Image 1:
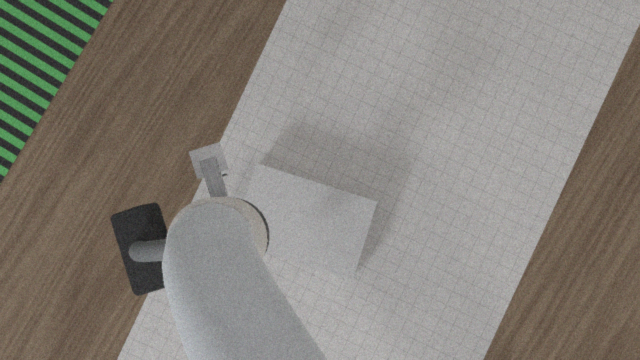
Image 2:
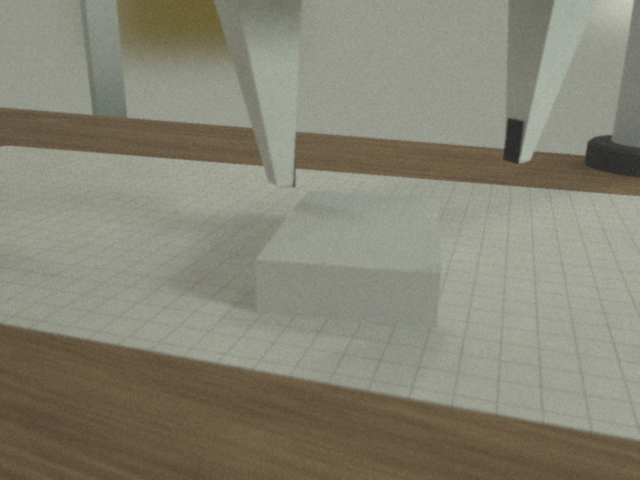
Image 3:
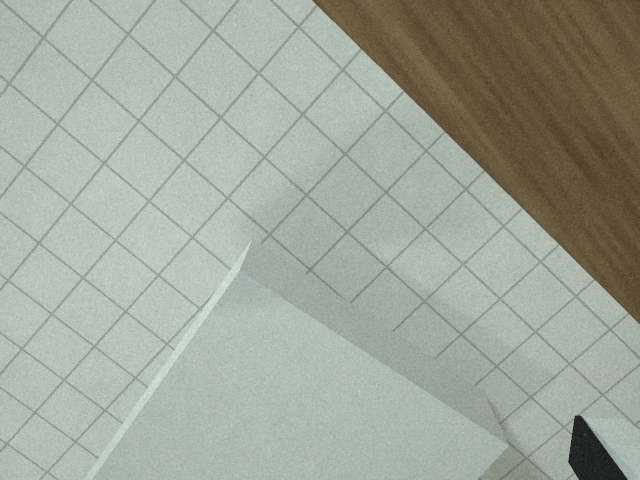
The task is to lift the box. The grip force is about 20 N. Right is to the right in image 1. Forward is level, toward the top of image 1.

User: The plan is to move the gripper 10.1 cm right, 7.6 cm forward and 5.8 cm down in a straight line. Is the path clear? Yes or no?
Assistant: No
